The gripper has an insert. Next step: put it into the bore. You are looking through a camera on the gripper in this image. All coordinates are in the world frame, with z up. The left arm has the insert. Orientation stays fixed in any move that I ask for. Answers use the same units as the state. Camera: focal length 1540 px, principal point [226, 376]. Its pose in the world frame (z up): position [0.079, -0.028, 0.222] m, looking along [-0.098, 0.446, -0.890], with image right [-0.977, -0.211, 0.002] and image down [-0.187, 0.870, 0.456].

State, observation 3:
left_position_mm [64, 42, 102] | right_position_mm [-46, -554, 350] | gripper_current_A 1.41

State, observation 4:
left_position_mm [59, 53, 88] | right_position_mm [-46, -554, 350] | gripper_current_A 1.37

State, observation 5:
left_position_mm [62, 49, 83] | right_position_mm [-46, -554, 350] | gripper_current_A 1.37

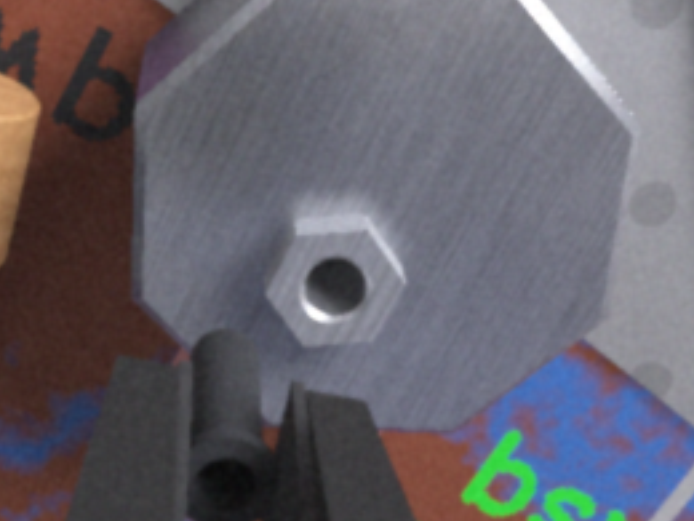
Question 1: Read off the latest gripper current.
1.37 A
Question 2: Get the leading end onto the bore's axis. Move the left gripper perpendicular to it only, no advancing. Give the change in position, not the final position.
[-15, 0, 0]
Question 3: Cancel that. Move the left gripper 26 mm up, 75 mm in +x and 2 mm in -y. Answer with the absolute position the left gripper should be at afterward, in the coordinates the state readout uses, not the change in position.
[137, 47, 109]
